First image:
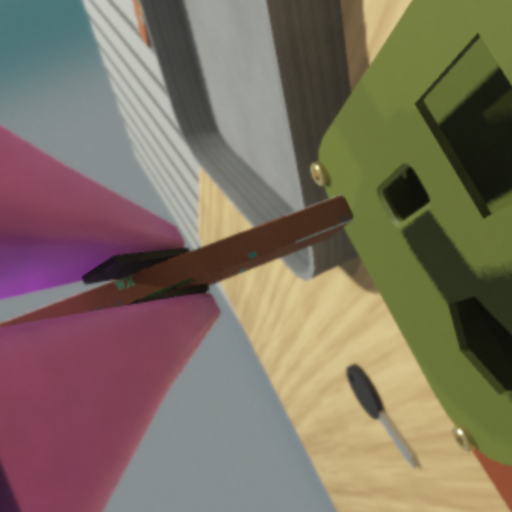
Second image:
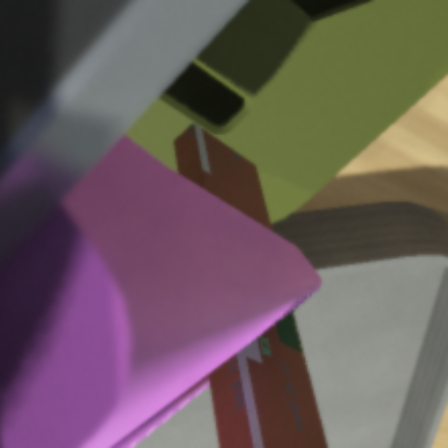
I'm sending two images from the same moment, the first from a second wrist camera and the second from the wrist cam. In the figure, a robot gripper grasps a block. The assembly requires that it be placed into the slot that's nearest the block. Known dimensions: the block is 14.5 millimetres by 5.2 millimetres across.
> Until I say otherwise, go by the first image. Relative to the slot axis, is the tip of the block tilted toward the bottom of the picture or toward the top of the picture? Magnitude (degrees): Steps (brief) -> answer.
Tip at [337, 216]
30 mm back along its center line: [193, 272]
If it were straight, that would be at [196, 282]
The difference has a component of 10.4 px toward the top of the picture
At about 5.51 px/mm, that's 10.4 / 5.51 = 1.9 mm
Its tail end leans asin(1.9 / 30) = 4° that way, so its tip points toward the bottom of the picture
=> 4° down
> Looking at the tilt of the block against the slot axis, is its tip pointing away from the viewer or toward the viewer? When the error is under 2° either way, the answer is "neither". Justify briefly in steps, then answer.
If it were straight, the block would be seen about 69° from end-on
It's seen about 66° from end-on
Its tail end leans 69 - 66 = 3° toward the viewer, so its tip points away from the viewer
=> away
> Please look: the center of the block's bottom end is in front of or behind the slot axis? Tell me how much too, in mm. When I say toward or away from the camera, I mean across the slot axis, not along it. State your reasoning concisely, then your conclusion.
The first image: tip at [337, 216], slot at [401, 197]
The second image: tip at [215, 152], slot at [201, 95]
Let g be the gap along the axis, d the offset away from the first image's camera, and s the offset downward in the first image
s ≈ -1.8 mm
In the first image it looks 12.1 mm out along the axis: 0.9 g + 0.44 d = 12.1
In the second image it looks 9.3 mm out along the axis: 0.59 g + 0.74 d - 0.33 s = 9.3
Solving: g = 12.6 mm, d = 1.7 mm
=> 1.7 mm behind
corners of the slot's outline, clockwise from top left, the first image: [377, 193], [408, 165], [429, 201], [395, 225]
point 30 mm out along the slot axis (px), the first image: [263, 261]
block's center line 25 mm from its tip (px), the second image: [237, 261]
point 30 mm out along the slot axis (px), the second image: [242, 211]
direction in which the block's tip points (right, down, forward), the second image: [-0.19, -0.68, 0.71]
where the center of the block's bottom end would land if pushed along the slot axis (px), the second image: [199, 107]
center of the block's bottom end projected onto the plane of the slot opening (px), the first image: [393, 190]
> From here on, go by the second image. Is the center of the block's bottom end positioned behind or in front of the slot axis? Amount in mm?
2.2 mm behind
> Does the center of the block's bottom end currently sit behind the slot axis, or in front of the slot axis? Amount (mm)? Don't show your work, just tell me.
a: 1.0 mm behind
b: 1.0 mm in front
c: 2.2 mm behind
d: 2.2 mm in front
c
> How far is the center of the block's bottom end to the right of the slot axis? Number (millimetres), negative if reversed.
-1.0
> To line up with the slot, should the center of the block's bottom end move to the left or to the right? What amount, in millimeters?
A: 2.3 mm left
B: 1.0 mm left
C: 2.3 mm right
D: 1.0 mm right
D
